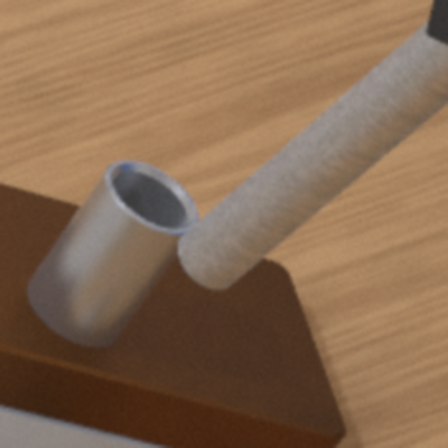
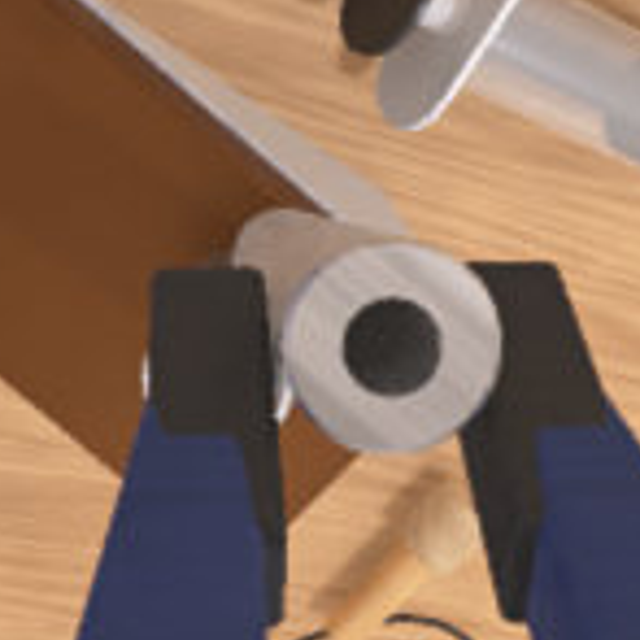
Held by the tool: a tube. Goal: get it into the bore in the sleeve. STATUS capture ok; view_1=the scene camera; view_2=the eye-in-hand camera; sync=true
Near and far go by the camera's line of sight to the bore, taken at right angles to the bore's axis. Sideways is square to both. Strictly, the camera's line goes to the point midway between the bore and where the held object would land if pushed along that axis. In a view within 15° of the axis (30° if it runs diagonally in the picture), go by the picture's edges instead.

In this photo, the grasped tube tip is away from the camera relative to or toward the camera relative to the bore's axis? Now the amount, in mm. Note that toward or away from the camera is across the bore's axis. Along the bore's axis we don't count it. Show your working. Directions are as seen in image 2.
Image 2: tip at [283, 259], bore at [217, 382]
Image 1: tip at [206, 260], bore at [152, 196]
Let g be the gap along the axis, d the offset away from image 2's camera, and s the offset to the right in image 2
s ≈ 2.8 mm
In image 2 it looks -19.5 mm out along the axis: 0.37 g + 0.93 d - 0.02 s = -19.5
In image 1 it looks -4.6 mm out along the axis: 0.86 g + 0.3 d - 0.41 s = -4.6
Solving: g = 3.8 mm, d = -22.4 mm
So: toward, 22.4 mm

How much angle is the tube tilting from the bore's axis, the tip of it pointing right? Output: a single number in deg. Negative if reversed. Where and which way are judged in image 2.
-4

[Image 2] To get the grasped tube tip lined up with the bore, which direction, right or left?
left

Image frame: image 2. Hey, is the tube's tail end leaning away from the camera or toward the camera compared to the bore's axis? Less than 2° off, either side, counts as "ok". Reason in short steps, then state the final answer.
Tip at [283, 259]
50 mm back along its center line: [311, 281]
If it were straight, that would be at [241, 380]
The difference has a component of 111.4 px toward the camera
At about 8.77 px/mm, that's 111.4 / 8.77 = 12.7 mm
Its tail end leans asin(12.7 / 50) = 15° that way, so its tip points away from the camera
So: toward
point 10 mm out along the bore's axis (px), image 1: [176, 162]
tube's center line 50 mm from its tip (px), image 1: [353, 134]
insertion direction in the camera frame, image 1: [-0.42, 0.72, 0.56]
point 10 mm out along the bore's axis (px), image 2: [207, 406]
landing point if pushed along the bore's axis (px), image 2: [286, 252]
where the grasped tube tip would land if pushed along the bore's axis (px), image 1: [197, 272]
